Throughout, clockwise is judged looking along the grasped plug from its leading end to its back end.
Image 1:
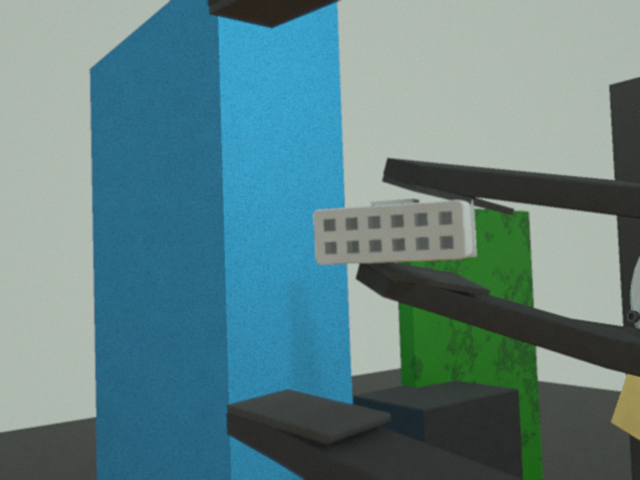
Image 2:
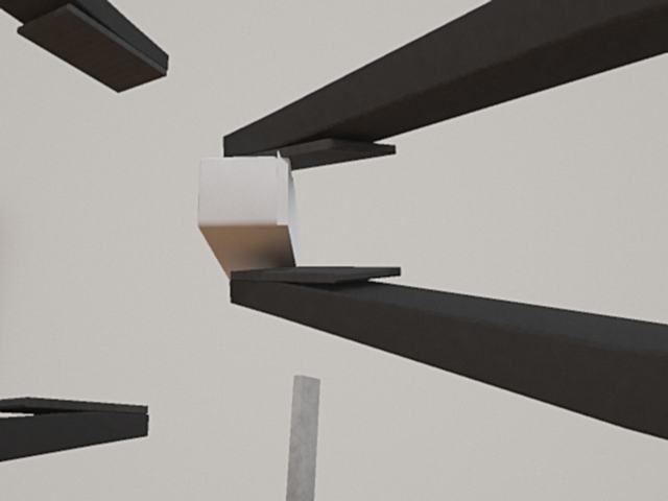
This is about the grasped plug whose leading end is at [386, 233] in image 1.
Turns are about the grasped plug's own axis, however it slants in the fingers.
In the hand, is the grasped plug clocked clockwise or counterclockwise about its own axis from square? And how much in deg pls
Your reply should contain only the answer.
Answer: counterclockwise, 19 degrees
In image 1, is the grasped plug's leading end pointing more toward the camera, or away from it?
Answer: toward
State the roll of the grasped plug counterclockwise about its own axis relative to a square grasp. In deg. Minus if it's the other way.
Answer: 19
